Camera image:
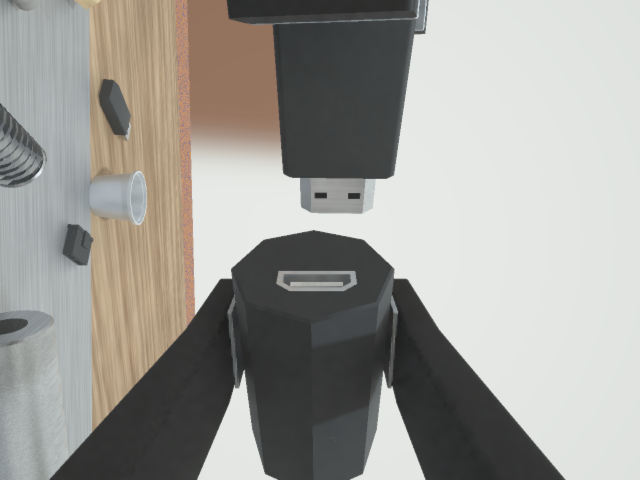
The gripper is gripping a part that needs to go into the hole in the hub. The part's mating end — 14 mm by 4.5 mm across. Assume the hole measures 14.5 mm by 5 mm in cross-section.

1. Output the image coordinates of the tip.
(336,207)
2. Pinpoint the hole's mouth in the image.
(316,280)
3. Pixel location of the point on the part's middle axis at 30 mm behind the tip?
(342,39)
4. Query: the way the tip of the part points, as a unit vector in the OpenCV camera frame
[0.00, 0.76, 0.65]
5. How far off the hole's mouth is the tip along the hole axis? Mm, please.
16 mm
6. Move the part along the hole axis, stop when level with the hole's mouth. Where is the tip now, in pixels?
(335,275)
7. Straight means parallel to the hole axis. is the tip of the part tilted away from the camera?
yes
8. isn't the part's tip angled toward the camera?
no
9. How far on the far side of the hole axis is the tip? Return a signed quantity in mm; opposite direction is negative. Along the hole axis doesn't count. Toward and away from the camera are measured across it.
2
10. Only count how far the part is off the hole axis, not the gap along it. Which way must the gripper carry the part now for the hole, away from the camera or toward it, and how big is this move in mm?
Toward the camera, 2 mm.
